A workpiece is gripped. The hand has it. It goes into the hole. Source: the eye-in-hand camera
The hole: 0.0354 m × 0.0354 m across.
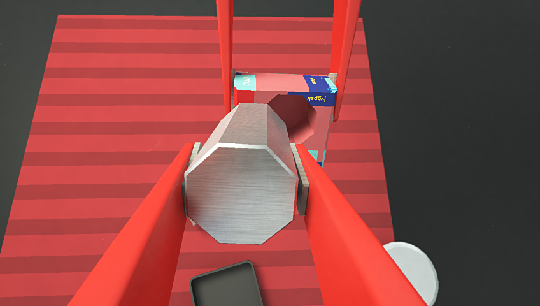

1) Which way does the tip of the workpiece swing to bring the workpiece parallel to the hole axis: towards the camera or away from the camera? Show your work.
If it were straight, the workpiece would be seen about 28° from end-on
It's seen about 16° from end-on
Its back end leans 28 - 16 = 12° towards the camera, so its tip points away from the camera
Final answer: Towards
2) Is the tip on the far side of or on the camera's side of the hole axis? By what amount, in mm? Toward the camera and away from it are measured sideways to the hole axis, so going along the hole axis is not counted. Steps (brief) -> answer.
Tip at x=252, y=134, hole at x=287, y=122
Gap along the axis ≈ 27.4 mm
Pushed straight in, it lands at x=252, y=113
Its miss has a component of 14.0 px towards the camera
Scale that way ≈ 1.5 px/mm
Offset = 14.0 / 1.5 = 9.3 mm
Final answer: 9.3 mm to the camera's side
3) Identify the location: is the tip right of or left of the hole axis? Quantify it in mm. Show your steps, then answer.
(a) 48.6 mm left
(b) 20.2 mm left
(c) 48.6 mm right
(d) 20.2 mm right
Tip at x=252, y=134, hole at x=287, y=122
Gap along the axis ≈ 27.4 mm
Pushed straight in, it lands at x=252, y=113
Its miss has a component of 33.2 px left
Scale that way ≈ 1.64 px/mm
Offset = 33.2 / 1.64 = 20.2 mm
Final answer: b
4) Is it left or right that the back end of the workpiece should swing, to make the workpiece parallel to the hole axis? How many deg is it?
1° right
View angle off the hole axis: 27°
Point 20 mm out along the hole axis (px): x=291, y=137
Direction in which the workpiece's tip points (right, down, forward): [-0.01, -0.33, 0.94]
